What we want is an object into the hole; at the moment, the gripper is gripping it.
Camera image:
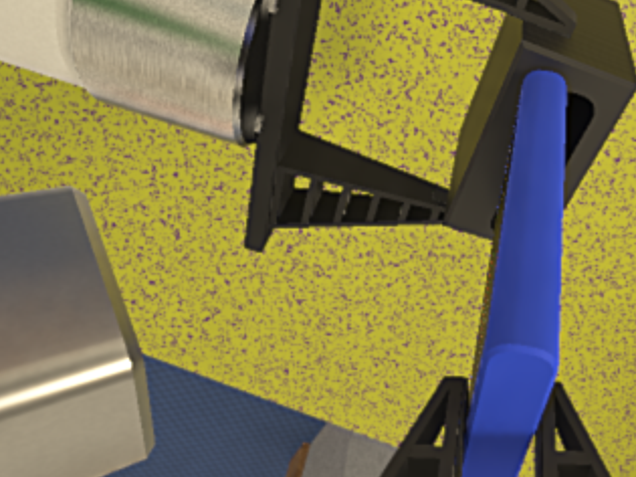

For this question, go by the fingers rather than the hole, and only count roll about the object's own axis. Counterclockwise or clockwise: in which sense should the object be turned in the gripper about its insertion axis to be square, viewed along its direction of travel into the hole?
Counterclockwise

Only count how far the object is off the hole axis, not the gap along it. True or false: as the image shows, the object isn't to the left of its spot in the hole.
False

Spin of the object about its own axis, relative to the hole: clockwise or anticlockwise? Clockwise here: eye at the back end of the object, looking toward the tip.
Anticlockwise

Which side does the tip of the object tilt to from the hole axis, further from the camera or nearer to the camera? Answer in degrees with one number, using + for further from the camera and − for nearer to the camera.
1

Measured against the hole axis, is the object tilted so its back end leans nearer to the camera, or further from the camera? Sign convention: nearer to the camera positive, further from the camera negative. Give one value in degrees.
1

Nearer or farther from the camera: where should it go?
farther

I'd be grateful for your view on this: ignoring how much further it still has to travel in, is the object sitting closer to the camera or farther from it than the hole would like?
closer
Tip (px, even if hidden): [528, 156]
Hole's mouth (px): [538, 173]
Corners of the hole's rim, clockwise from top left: [557, 86], [602, 102], [522, 242], [485, 231]
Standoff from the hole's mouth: 0.0005 m
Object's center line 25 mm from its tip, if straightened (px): [526, 221]
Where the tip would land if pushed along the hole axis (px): [528, 155]
